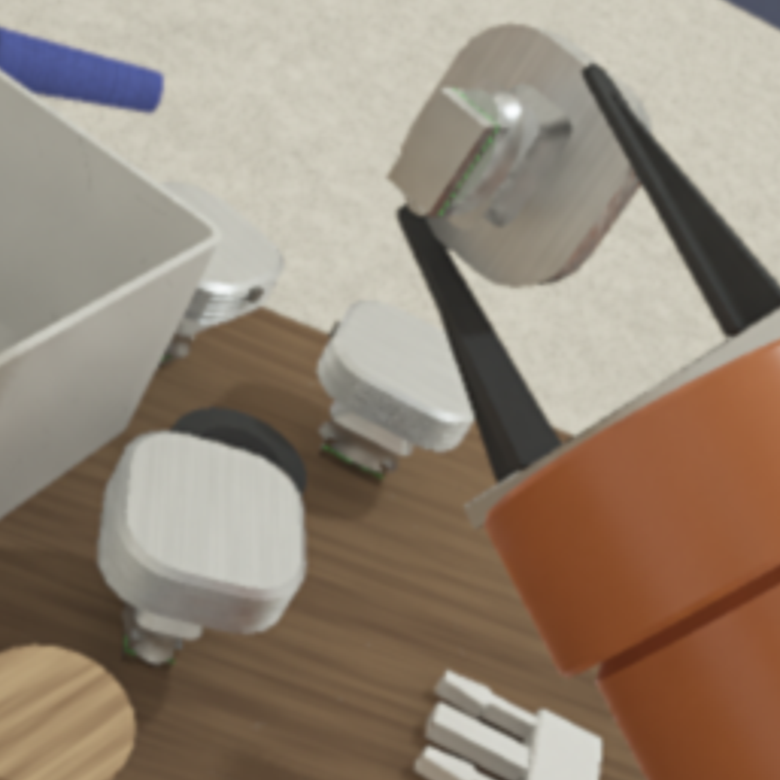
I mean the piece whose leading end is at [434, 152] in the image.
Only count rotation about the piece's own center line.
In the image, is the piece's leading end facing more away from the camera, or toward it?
toward
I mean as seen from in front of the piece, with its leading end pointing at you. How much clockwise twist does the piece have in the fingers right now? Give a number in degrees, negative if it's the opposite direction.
-20
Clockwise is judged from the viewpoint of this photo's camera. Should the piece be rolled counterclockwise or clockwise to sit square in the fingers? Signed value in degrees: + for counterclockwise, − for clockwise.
-20
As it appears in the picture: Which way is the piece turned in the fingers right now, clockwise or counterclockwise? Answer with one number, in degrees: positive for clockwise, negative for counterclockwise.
-20
